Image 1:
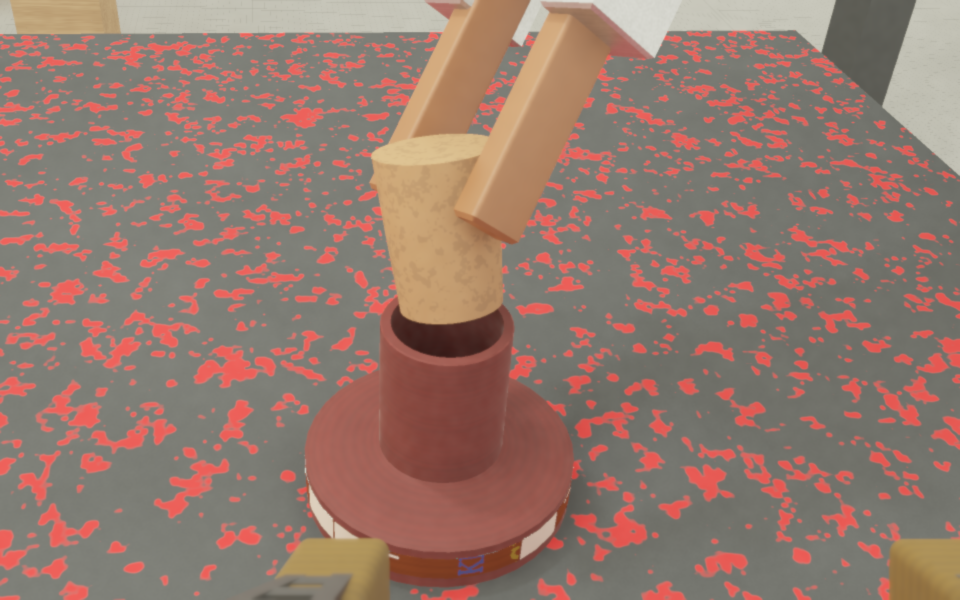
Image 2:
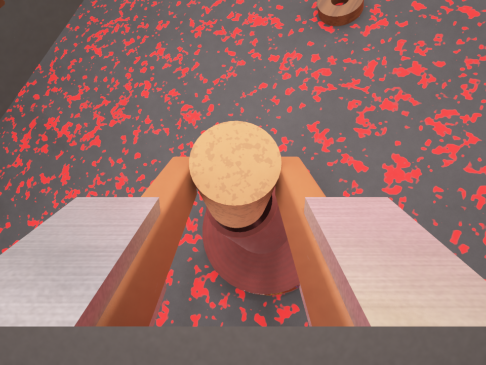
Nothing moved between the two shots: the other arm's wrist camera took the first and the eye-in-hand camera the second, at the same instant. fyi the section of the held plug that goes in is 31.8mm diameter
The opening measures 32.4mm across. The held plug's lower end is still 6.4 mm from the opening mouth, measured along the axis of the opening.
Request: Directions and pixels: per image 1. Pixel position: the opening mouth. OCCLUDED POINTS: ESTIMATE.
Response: (447, 321)

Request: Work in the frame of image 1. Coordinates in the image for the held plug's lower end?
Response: (451, 303)

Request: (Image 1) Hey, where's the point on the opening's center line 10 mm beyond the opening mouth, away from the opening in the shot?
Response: (449, 293)

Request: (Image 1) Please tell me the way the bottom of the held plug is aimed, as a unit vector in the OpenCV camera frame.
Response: [0.09, 0.93, 0.37]

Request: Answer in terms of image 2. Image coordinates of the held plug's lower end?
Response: (236, 198)

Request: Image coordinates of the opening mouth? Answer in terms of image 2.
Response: (241, 200)

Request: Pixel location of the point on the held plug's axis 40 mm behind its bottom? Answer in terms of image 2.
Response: (235, 165)

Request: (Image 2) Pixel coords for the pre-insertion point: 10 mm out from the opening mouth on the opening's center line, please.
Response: (234, 194)

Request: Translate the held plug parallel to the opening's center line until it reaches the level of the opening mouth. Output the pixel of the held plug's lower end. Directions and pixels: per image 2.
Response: (240, 202)

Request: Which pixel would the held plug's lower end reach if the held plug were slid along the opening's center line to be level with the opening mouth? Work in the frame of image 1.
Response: (450, 321)

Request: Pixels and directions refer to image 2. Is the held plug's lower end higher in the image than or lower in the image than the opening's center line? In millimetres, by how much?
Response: Lower, 1 mm

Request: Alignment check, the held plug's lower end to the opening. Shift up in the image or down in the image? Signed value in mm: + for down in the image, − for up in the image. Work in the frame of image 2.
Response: -1

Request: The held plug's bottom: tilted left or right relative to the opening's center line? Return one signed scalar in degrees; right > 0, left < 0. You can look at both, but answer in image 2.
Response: -17

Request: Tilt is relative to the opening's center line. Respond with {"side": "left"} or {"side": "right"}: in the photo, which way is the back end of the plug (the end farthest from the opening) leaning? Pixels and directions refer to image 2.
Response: {"side": "right"}

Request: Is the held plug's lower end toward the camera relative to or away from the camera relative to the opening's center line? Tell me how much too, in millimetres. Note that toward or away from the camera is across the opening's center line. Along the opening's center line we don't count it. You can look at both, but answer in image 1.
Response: 0 mm

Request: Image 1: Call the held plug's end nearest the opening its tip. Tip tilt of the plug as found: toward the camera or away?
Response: As found, the tip is tilted 14° toward the camera.

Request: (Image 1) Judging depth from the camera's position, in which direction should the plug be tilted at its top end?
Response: Toward the camera's position
